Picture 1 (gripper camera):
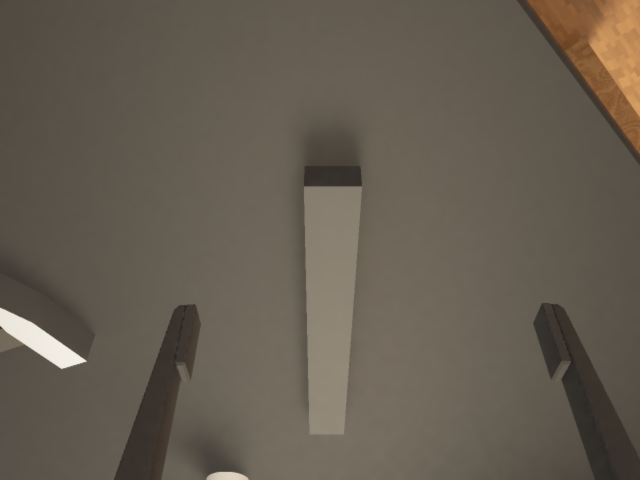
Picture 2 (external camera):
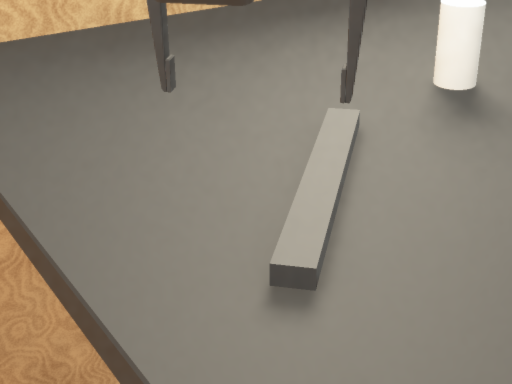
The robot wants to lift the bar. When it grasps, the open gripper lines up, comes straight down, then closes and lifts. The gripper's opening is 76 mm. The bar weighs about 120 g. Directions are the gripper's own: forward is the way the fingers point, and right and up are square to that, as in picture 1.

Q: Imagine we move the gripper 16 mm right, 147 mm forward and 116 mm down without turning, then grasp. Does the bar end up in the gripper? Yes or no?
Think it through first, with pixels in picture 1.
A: Open fingertips: [300, 224] and [438, 224]
Their height above the table: 10 mm
Way in: clear.
The fingers overlap it by 7 mm from their tips.
Width at the pads: 29 mm
Once gripped, the pads press on it about 5° from head-on.
Weight: about 120 g
Center of mass: [328, 332], 105 mm horizontally from the middle of where it's gripped
The pads can hold that.
Answer: Yes
